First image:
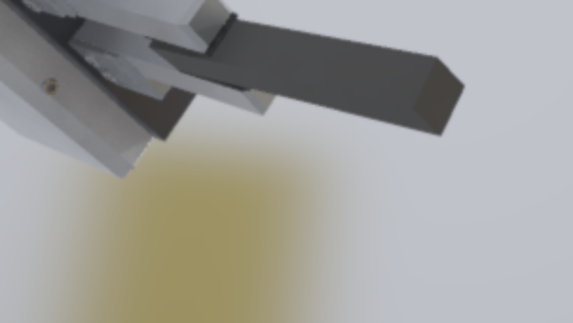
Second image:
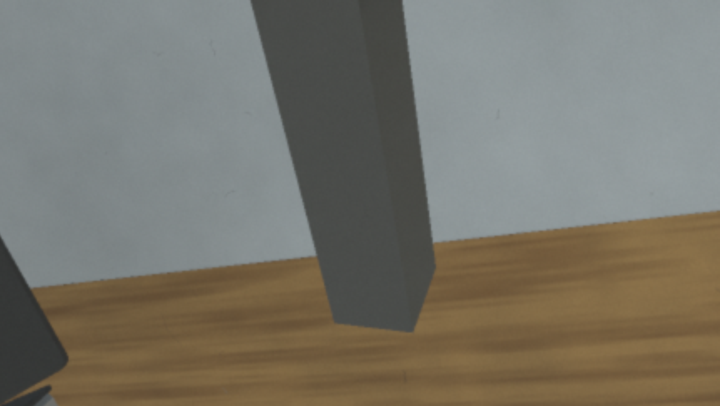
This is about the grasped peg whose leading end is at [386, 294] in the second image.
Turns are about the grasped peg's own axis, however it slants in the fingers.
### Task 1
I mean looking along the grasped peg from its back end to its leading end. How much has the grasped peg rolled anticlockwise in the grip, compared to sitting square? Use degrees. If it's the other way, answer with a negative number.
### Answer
-4
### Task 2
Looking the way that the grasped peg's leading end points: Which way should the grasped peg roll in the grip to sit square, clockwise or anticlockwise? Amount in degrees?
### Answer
4 degrees anticlockwise
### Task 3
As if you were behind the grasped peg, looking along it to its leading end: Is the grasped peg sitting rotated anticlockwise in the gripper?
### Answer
no
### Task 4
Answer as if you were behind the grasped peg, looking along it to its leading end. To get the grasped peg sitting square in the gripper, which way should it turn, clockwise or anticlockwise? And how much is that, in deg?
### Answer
4 degrees anticlockwise
